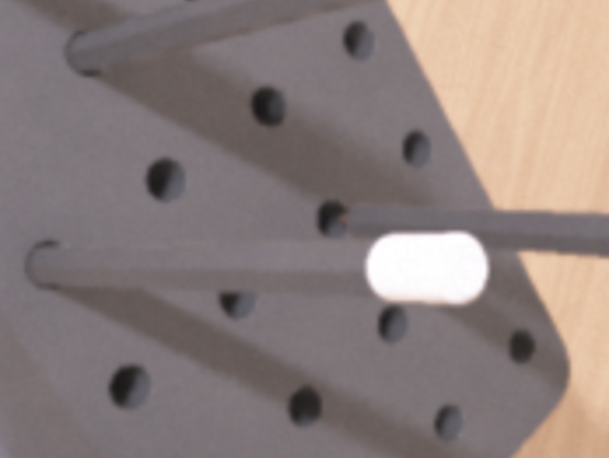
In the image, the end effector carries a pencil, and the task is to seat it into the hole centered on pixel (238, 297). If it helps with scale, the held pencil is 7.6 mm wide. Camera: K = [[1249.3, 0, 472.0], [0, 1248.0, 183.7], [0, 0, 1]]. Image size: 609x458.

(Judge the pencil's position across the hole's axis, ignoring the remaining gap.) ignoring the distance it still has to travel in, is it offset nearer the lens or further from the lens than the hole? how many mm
further from the lens, 23.6 mm

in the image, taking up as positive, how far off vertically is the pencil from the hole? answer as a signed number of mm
+16.1 mm

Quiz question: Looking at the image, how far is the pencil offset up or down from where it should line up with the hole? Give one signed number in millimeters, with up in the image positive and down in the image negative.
+16.1 mm

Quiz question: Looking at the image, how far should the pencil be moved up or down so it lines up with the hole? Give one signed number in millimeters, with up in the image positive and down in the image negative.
-16.1 mm

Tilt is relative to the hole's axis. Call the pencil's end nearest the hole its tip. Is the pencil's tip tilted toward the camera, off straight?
No.

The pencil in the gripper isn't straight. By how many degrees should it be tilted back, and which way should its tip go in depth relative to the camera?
8°, tip toward the camera

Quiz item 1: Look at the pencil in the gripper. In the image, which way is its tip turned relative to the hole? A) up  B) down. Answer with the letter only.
A

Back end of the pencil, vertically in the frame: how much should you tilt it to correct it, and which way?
3°, up

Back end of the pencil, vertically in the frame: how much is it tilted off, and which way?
3°, down
